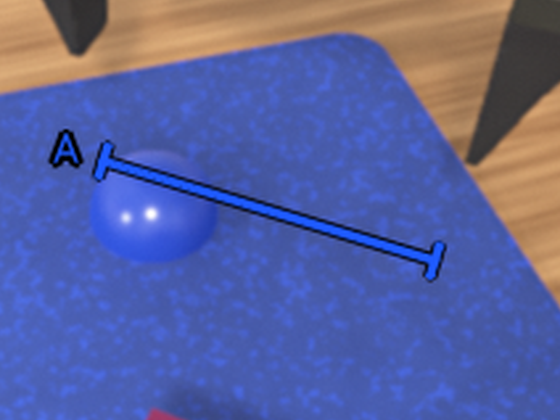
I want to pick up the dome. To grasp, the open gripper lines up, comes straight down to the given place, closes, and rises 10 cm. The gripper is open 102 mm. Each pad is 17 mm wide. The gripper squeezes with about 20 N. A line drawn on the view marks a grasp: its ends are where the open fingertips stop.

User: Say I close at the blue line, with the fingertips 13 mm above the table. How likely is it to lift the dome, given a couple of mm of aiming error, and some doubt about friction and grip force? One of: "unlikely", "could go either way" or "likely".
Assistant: unlikely
